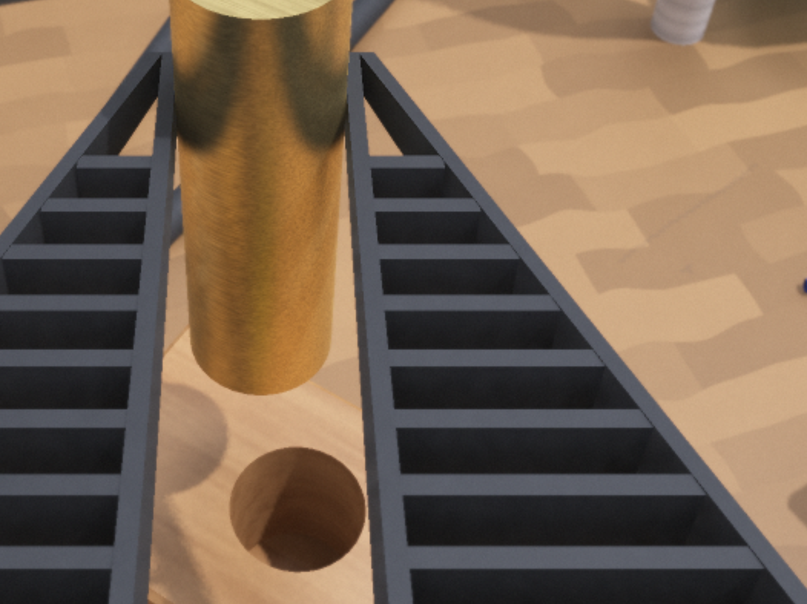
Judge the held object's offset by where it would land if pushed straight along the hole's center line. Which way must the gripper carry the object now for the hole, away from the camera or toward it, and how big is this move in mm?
Toward the camera, 8 mm.

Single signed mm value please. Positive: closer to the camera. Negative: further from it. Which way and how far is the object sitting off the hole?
-8

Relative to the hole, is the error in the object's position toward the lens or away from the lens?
Away from the lens

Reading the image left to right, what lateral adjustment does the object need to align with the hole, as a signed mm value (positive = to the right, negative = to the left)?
+5 mm
